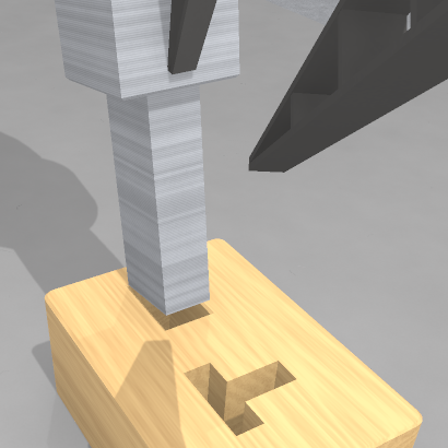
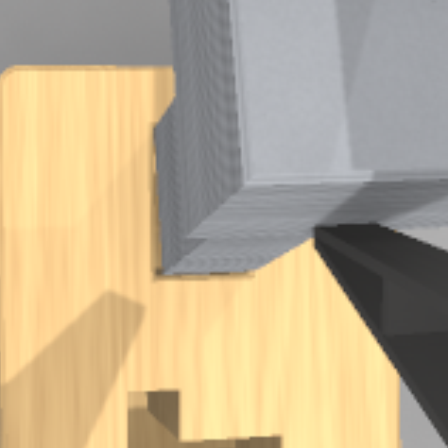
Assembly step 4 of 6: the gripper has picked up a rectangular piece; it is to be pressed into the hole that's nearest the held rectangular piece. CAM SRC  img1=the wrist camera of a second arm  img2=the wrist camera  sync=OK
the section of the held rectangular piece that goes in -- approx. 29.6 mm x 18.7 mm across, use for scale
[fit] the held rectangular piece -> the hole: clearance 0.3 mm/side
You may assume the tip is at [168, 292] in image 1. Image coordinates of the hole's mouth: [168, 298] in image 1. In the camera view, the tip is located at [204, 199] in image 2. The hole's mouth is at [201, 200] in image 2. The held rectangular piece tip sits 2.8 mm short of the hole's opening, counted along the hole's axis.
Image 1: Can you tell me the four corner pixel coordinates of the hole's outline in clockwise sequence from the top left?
[127, 284], [170, 271], [210, 312], [165, 328]
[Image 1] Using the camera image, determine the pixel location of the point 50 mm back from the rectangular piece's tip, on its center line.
[157, 164]
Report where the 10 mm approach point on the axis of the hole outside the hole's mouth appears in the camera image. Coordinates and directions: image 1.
[168, 277]
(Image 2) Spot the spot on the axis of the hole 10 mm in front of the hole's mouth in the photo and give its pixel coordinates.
[212, 199]
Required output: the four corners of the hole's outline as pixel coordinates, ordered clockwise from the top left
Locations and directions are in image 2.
[153, 126], [246, 126], [249, 273], [155, 276]
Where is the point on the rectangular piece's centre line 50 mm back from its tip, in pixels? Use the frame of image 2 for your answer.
[268, 137]
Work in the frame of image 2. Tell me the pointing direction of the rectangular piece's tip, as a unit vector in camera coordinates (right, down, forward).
[-0.19, 0.32, 0.93]
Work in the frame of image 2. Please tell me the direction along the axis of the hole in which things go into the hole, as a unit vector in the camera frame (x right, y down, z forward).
[-0.19, 0.15, 0.97]
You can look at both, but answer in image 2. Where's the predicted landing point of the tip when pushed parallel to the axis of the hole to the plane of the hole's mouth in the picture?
[201, 199]
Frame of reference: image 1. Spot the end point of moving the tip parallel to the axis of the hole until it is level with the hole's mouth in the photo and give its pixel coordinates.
[168, 298]
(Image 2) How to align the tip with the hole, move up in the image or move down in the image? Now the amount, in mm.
0 mm
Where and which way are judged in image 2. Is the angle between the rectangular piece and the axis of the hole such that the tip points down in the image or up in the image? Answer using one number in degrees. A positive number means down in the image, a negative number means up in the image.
10
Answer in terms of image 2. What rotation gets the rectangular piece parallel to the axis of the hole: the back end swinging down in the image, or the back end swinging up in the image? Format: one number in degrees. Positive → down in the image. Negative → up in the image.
10
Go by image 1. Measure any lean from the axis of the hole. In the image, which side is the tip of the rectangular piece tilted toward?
Right
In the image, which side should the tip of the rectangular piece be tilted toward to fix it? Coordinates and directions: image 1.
Left
